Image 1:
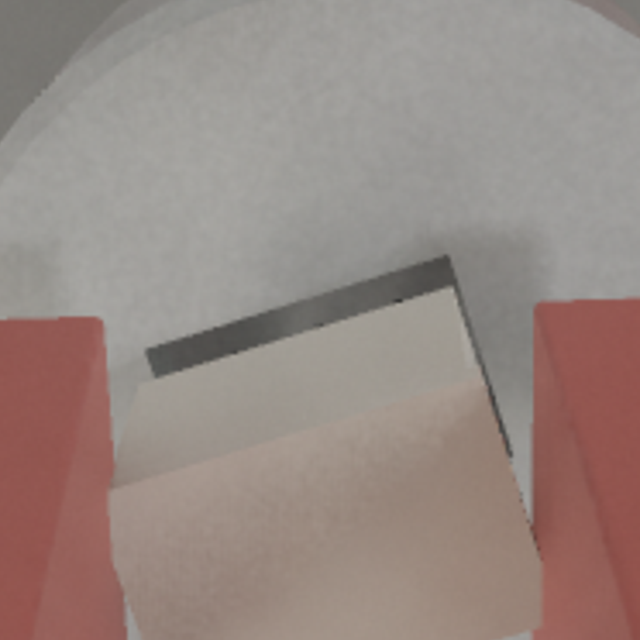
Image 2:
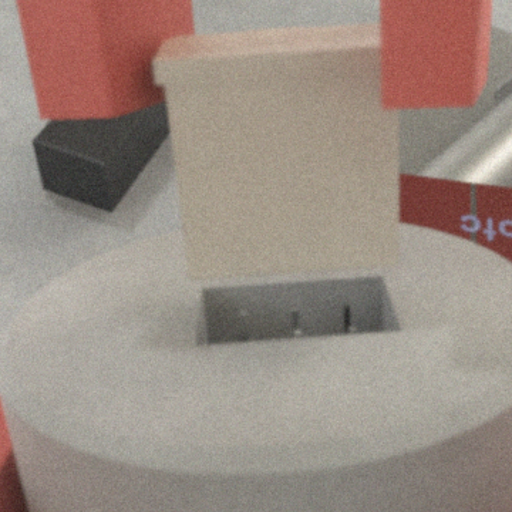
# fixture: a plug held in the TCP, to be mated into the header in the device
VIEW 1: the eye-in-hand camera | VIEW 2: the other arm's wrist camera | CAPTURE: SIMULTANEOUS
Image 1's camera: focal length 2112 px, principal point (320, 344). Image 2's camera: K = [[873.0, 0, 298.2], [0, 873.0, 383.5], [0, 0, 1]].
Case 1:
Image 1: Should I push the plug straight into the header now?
Yes. It's lined up and straight, so guide it straight in.
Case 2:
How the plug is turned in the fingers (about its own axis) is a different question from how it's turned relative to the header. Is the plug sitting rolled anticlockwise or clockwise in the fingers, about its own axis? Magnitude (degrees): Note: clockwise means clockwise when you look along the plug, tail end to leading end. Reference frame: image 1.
16 deg anticlockwise
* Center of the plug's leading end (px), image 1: (330, 436)
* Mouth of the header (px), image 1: (330, 403)
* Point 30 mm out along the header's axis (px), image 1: (322, 573)
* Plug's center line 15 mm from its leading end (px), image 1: (327, 520)
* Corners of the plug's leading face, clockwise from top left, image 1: (139, 382), (452, 284), (518, 490), (213, 582)
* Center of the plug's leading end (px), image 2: (290, 248)
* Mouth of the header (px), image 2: (295, 308)
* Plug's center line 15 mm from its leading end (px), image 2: (282, 105)
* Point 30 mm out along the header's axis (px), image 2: (278, 18)
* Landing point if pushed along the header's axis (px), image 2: (294, 308)
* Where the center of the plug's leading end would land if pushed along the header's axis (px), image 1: (331, 403)
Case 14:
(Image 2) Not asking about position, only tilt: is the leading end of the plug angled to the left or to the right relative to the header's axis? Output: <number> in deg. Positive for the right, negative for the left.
0
